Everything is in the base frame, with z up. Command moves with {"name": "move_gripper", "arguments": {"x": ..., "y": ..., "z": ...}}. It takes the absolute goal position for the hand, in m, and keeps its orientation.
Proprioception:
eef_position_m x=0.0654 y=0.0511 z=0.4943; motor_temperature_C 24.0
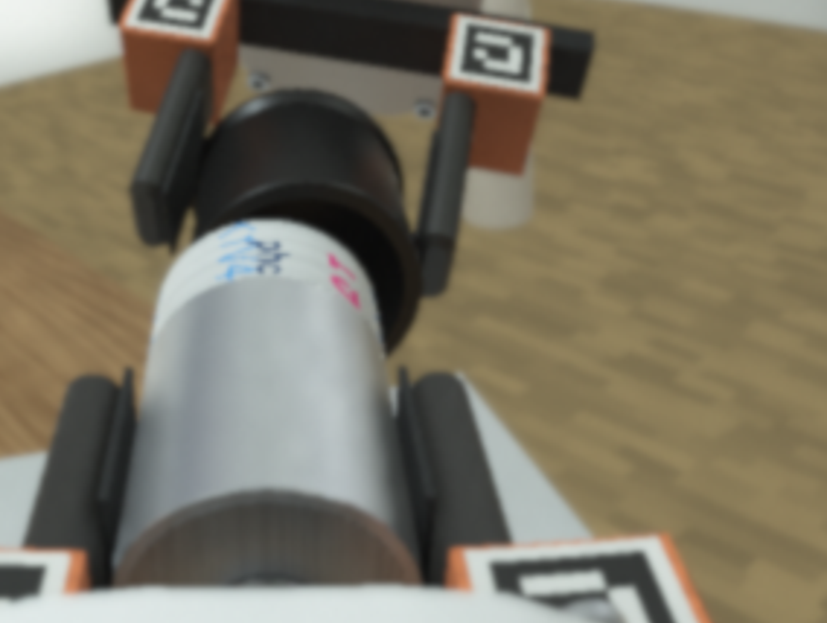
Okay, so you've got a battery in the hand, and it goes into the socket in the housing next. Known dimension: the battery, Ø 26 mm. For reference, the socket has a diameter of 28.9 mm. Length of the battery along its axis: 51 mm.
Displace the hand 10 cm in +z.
{"name": "move_gripper", "arguments": {"x": 0.0654, "y": 0.0511, "z": 0.5943}}
